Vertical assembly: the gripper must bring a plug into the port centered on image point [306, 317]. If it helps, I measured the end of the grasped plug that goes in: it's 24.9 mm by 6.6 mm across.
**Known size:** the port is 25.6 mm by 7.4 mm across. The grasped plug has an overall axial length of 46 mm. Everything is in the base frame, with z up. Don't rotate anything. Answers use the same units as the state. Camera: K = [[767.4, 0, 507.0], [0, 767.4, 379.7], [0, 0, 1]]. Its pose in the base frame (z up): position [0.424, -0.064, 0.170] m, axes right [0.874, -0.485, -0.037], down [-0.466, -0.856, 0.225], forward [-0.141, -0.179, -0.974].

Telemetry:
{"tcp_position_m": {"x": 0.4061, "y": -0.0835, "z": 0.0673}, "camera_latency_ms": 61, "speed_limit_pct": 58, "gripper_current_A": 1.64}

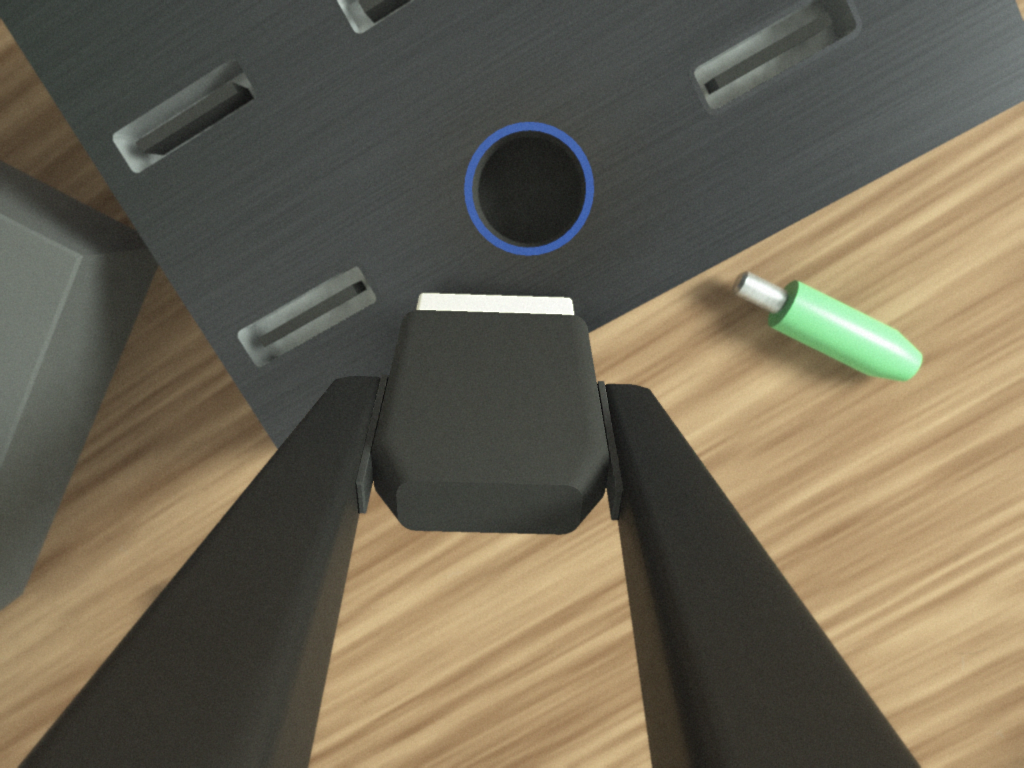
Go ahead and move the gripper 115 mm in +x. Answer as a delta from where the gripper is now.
{"x": 0.1150, "y": 0.0000, "z": 0.0000}
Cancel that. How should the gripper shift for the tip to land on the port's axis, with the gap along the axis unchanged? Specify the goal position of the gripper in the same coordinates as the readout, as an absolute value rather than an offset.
{"x": 0.3754, "y": -0.0688, "z": 0.0673}
